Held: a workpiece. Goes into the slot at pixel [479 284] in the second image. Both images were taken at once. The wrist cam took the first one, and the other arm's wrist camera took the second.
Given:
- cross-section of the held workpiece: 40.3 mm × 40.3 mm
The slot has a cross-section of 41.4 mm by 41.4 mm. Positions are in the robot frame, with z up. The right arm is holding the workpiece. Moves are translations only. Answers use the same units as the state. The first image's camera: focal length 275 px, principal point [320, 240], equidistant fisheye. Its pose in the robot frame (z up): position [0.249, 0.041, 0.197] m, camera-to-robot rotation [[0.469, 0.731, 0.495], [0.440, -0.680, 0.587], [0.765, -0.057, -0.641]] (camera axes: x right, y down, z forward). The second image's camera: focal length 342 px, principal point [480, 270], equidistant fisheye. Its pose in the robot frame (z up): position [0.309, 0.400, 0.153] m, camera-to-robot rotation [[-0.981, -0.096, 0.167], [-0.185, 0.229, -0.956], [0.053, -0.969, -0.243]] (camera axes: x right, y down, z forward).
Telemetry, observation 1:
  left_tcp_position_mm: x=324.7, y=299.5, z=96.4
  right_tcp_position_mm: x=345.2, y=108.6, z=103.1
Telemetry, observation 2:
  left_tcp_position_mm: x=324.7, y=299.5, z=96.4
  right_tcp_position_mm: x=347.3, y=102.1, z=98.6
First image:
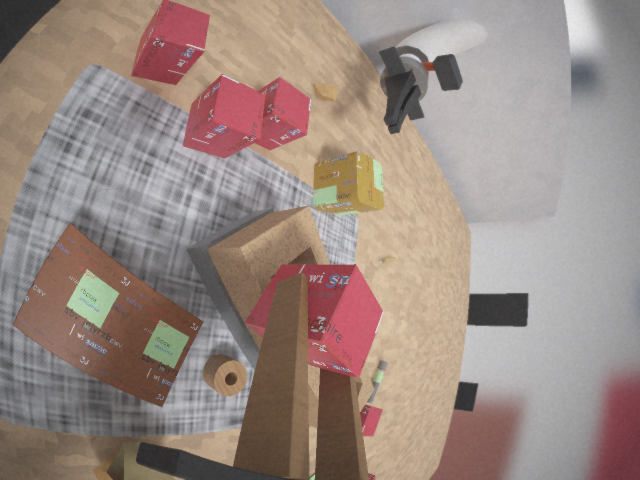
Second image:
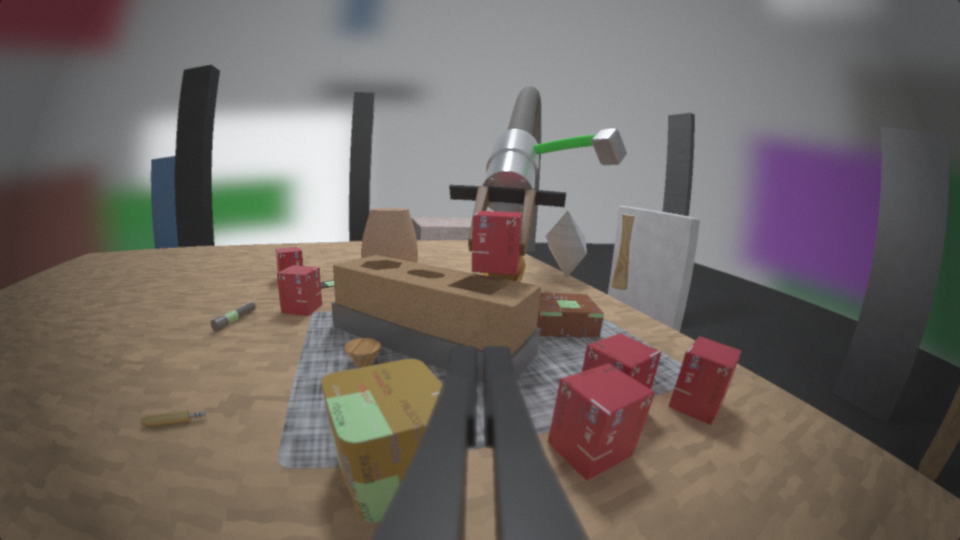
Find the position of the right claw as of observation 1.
x=345.2, y=108.6, z=103.1
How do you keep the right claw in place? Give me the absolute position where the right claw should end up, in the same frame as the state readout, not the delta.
x=347.3, y=102.1, z=98.6
